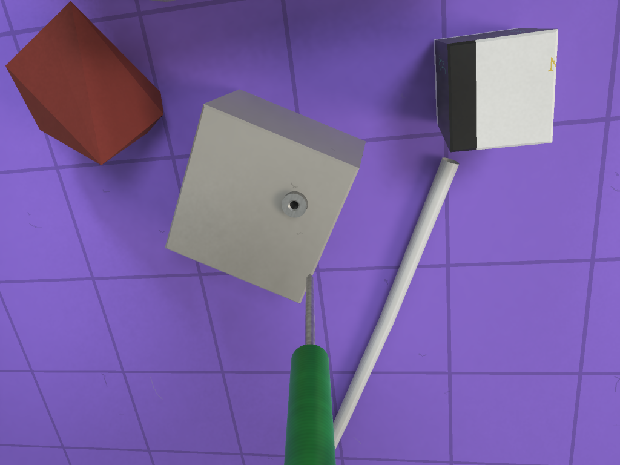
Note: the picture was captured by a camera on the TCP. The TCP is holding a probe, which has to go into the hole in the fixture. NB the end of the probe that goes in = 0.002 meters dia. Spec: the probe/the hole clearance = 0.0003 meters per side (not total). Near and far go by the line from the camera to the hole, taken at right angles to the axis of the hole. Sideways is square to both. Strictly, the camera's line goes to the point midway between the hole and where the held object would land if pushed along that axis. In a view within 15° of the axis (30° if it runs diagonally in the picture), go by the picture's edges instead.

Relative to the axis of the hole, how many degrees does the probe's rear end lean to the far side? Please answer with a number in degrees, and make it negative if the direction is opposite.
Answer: -9
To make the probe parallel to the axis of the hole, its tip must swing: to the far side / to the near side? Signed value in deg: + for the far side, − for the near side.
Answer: -9
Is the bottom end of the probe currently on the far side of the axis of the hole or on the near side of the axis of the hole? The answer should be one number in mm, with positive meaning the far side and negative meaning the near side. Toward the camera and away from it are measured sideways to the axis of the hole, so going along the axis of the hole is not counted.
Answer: 7.3
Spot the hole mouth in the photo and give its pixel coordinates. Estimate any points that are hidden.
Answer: (294, 205)
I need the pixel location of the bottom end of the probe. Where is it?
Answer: (310, 274)
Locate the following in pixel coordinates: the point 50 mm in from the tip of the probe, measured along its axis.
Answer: (310, 394)
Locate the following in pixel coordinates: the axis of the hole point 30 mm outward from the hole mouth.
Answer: (270, 248)
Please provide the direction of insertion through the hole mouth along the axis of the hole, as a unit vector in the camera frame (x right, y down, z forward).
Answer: [0.16, -0.39, 0.91]
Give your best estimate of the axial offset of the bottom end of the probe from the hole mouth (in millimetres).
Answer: 20.7 mm
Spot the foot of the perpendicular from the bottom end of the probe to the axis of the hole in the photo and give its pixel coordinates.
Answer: (278, 233)
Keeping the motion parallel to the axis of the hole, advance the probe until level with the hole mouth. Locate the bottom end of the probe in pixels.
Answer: (320, 242)
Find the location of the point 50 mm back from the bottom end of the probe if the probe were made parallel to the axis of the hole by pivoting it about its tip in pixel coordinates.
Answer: (262, 417)
